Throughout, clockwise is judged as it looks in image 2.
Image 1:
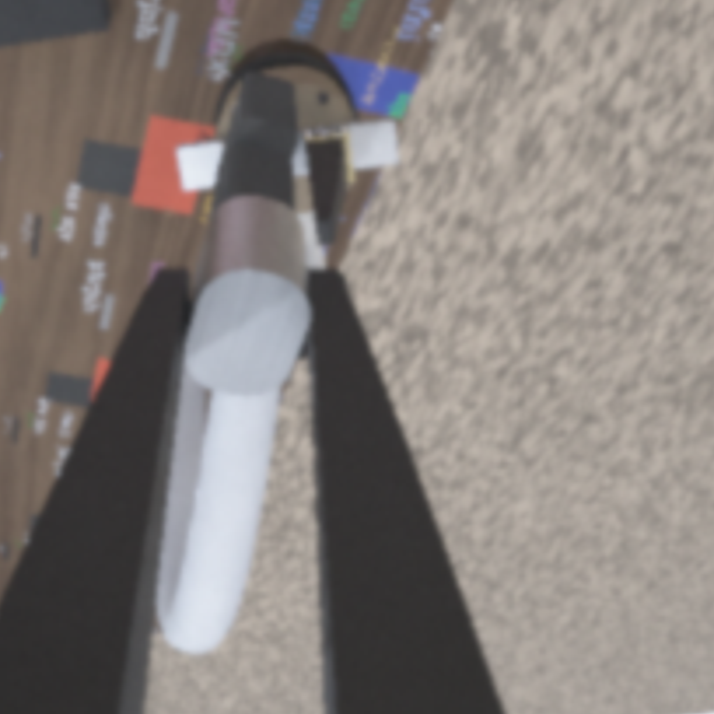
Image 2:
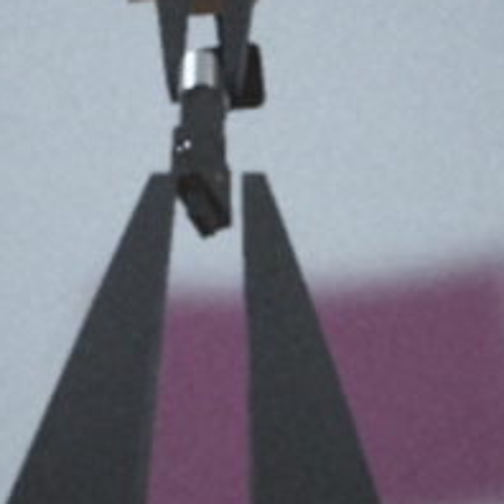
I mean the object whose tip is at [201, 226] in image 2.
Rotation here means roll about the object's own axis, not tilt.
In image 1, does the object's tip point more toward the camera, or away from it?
away

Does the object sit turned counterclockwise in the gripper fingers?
yes
